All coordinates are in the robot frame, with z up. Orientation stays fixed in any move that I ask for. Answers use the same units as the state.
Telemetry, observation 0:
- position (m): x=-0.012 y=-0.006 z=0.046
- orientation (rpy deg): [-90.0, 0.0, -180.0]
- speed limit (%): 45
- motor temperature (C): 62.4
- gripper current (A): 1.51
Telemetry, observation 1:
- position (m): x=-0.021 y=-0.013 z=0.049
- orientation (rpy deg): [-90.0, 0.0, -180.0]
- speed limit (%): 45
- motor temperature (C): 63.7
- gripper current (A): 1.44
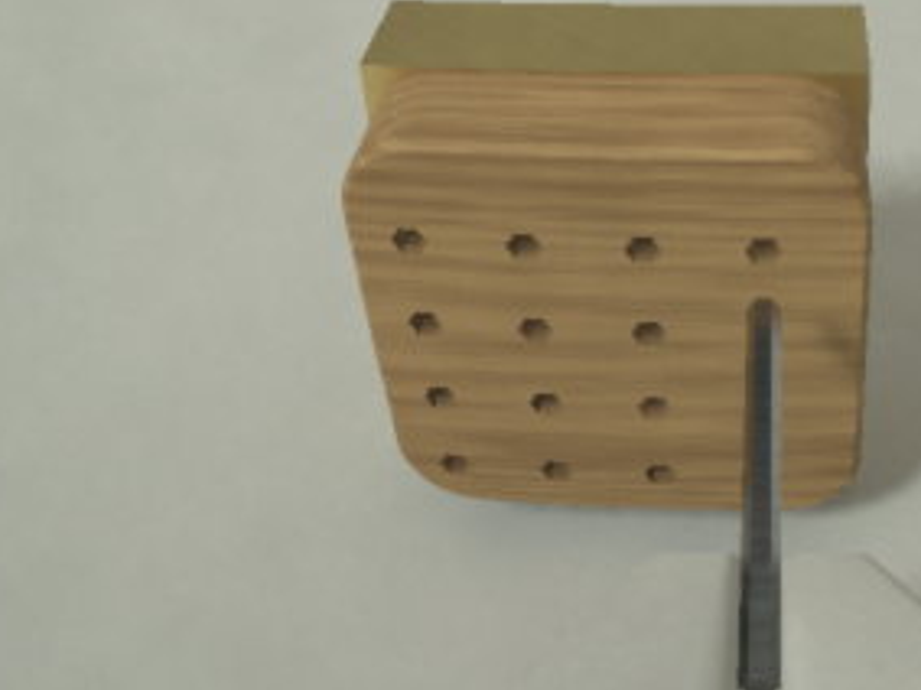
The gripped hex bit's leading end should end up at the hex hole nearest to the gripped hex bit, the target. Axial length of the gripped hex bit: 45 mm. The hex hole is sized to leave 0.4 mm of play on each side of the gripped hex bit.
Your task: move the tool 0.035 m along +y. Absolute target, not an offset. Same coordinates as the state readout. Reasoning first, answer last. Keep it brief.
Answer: Now at x=-0.021 y=-0.013 z=0.049
Move by x=0.000 y=0.035 z=0.000
x: -0.021 + 0.000 = -0.021
y: -0.013 + 0.035 = 0.022
z: 0.049 + 0.000 = 0.049
Answer: x=-0.021 y=0.022 z=0.049

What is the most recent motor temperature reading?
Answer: 63.7 C

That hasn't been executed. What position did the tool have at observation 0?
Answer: x=-0.012 y=-0.006 z=0.046
